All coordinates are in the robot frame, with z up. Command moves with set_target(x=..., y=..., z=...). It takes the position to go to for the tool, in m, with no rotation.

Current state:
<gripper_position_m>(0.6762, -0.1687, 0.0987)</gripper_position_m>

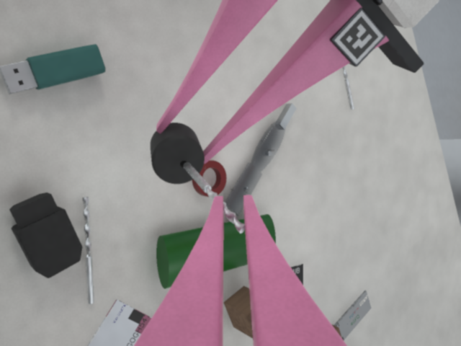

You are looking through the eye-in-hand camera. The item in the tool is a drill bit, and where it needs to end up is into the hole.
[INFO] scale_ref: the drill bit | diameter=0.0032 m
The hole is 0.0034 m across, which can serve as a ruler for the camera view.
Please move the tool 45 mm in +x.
set_target(x=0.7212, y=-0.1687, z=0.0987)
